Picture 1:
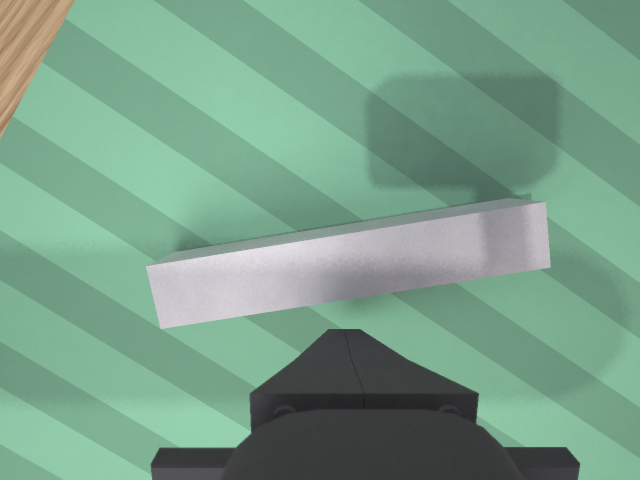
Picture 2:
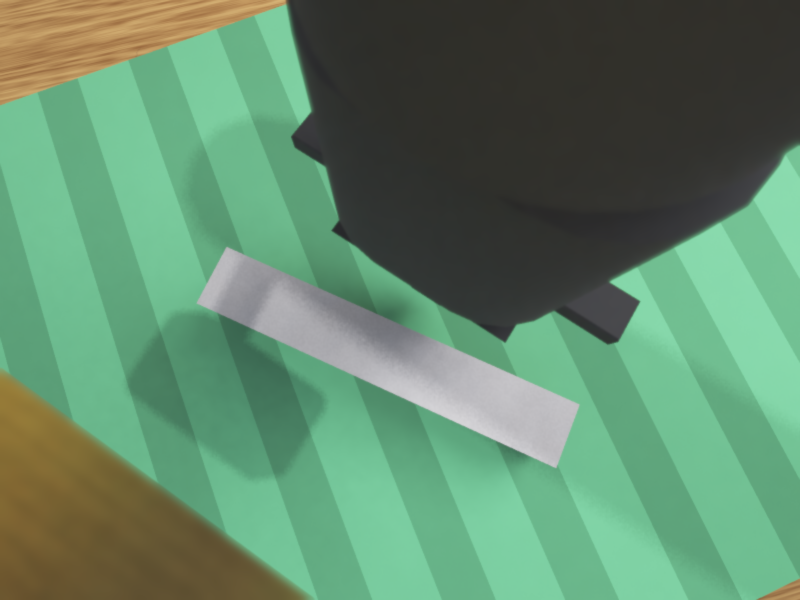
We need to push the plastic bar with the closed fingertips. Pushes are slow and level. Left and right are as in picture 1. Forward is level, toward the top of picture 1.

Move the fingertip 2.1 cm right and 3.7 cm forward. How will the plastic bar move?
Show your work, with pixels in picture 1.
The push goes from [343, 335] to [399, 243].
In picture 1, it goes mostly up.
The center of mass is at [346, 259].
The push's line passes right of the center of mass.
Pushing up, right of the center of mass, turns it counterclockwise.
Answer: It slides, and turns counterclockwise by about 10° (seen from above).
